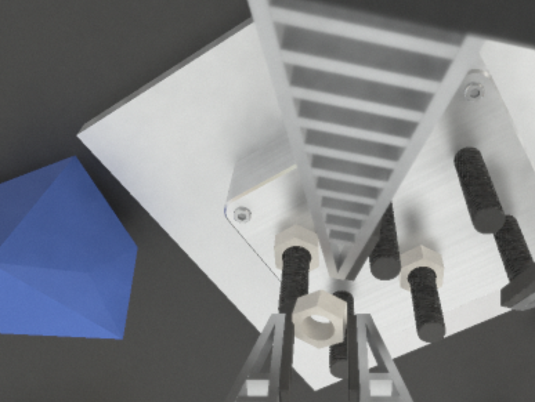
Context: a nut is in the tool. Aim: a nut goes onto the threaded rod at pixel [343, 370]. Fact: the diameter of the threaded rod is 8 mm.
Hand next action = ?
Tilt the nut's tail end 10° right, pivoting on its leading end. Shift the nut 5.5 mm right and 24.0 mm farther from the camera. Then slide it straight on.
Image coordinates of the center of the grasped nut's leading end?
(322, 310)
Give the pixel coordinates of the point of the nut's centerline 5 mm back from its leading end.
(319, 323)
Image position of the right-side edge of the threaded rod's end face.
(356, 370)
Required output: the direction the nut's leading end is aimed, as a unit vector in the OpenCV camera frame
[0.17, -0.58, 0.80]
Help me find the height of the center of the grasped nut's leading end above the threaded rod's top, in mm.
1.2
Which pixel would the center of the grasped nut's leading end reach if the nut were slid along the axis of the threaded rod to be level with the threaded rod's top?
(322, 307)
